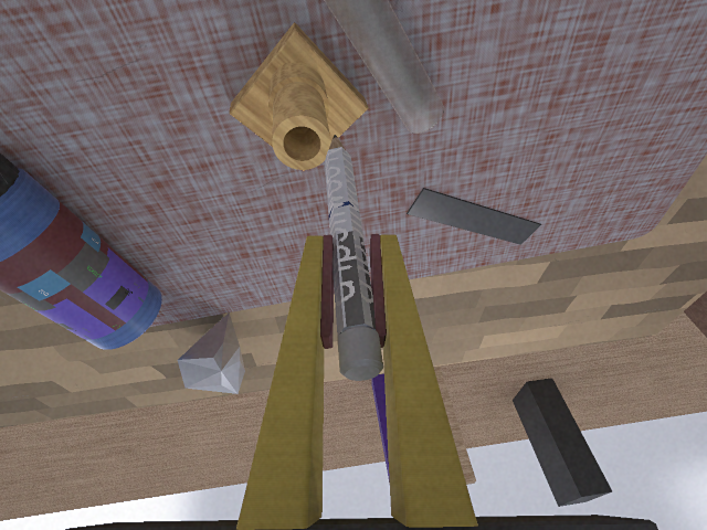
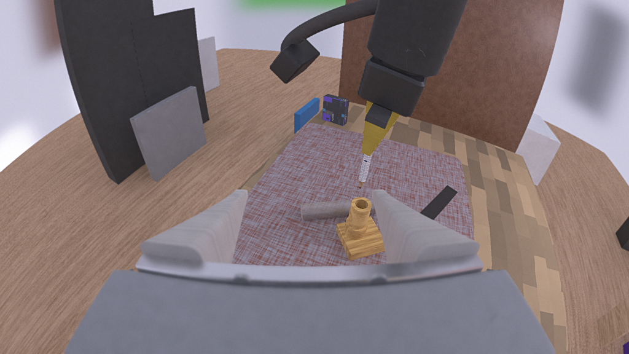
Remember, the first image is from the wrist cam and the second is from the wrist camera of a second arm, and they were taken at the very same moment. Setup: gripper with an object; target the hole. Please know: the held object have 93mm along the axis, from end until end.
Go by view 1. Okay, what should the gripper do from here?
Swing the object's tail end 3 degrees to the right, pivoting on its leading end. Move the object 13.1 mm to the left and 7.3 mm further from the camera. Then guide it straight in.
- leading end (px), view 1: (335, 135)
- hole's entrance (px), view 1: (302, 144)
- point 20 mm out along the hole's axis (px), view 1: (304, 172)
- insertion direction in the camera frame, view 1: [-0.13, -0.74, 0.65]
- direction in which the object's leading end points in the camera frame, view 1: [-0.09, -0.77, 0.63]
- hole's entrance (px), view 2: (361, 204)
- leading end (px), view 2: (359, 188)
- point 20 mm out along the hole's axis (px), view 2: (364, 191)
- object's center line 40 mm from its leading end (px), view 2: (366, 161)
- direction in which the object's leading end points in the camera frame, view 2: [-0.04, 0.73, 0.68]
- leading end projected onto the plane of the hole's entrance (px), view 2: (358, 195)
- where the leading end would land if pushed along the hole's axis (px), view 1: (332, 122)
